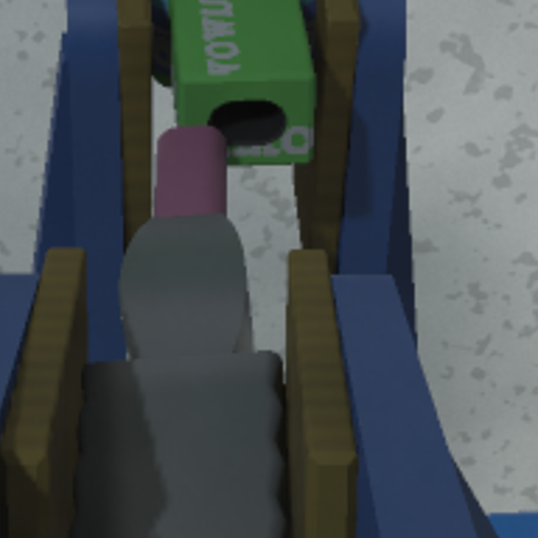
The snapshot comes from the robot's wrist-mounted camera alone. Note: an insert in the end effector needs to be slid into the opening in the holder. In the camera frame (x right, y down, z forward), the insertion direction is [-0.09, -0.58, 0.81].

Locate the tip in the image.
(191, 143)
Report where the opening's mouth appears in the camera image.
(247, 123)
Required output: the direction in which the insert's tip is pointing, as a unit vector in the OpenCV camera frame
[-0.02, -0.63, 0.78]
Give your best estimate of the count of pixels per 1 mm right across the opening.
14.7
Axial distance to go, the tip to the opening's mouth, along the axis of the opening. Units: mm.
0.3 mm
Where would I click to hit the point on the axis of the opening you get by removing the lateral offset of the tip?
(247, 126)
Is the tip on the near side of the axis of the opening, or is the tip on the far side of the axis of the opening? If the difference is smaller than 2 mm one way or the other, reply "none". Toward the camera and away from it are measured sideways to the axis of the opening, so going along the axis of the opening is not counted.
none
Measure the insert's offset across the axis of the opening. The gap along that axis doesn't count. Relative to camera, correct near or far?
Near
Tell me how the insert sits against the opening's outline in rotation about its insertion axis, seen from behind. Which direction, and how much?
Counterclockwise, 6 degrees
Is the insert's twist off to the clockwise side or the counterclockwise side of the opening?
counterclockwise
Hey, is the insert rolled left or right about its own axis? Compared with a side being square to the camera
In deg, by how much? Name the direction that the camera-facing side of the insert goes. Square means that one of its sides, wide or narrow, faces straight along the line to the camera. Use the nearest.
Left, 7°
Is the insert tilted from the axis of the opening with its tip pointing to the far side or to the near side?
Near side
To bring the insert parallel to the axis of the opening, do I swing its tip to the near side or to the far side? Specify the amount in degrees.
Far side, 2°
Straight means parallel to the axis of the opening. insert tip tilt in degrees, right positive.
4
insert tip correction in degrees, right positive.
-4
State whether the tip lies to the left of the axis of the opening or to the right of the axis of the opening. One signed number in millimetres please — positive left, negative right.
3.9
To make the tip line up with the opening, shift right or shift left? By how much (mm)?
Right, 3.9 mm
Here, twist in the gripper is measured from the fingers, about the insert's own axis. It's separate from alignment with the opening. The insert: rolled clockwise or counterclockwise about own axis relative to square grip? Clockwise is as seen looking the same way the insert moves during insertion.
Counterclockwise
